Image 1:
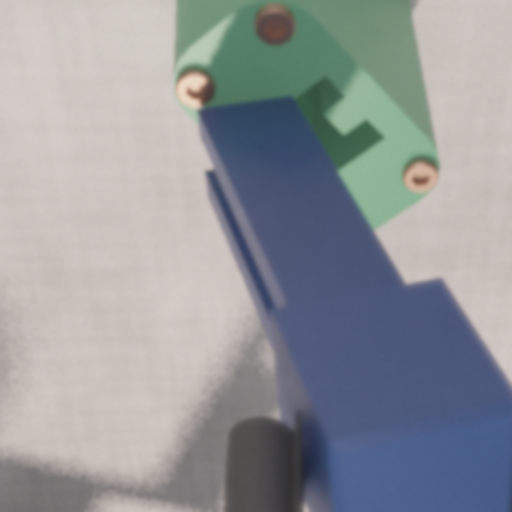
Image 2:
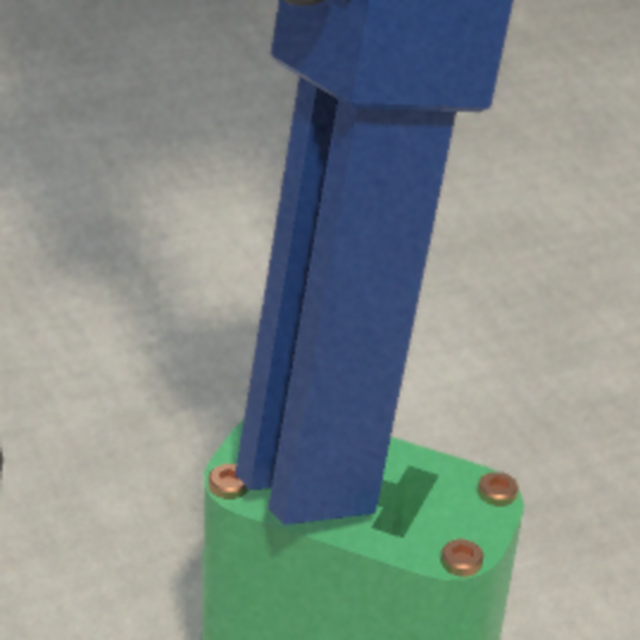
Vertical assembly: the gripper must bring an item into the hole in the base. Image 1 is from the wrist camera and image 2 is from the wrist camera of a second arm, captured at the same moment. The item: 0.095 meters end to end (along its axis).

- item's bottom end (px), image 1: (248, 145)
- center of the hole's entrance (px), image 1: (319, 134)
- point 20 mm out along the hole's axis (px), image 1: (326, 207)
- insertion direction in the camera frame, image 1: [-0.11, -0.79, 0.61]
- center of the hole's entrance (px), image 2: (373, 490)
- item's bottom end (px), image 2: (304, 496)
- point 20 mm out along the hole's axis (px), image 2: (383, 394)
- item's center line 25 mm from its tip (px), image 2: (330, 351)
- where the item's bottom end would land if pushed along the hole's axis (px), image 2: (303, 511)
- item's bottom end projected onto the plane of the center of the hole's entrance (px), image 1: (248, 134)
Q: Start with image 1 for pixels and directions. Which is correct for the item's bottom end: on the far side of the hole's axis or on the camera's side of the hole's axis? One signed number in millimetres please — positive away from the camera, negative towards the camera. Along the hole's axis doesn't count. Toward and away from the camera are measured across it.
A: -0.4
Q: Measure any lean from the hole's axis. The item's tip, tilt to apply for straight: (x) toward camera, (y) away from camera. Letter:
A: x
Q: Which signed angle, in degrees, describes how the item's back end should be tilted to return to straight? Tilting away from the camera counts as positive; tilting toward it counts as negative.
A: +10°
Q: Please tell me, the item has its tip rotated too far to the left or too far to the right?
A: Too far to the left.
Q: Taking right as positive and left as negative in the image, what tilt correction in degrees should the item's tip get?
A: 13°
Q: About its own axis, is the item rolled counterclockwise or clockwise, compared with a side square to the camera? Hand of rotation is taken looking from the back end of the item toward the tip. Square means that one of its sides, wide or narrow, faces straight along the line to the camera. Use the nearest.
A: clockwise
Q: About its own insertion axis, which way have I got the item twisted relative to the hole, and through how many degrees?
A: Clockwise, through 39 degrees.
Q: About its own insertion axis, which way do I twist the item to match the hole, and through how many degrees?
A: Counterclockwise, through 39 degrees.
